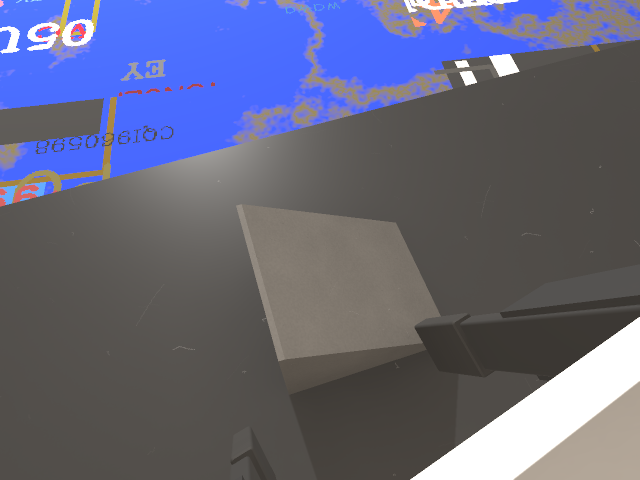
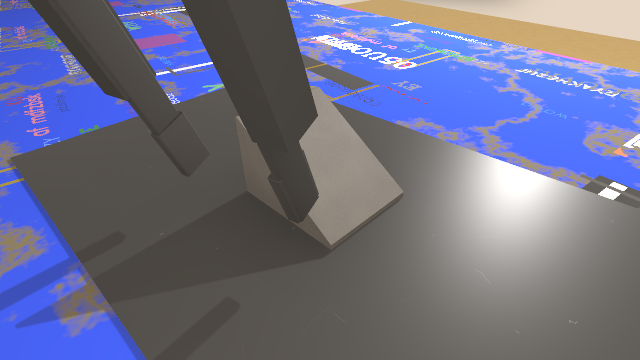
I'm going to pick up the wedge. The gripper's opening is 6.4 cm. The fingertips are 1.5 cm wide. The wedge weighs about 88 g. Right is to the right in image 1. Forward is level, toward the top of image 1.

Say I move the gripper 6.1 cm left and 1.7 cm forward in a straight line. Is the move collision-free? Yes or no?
No
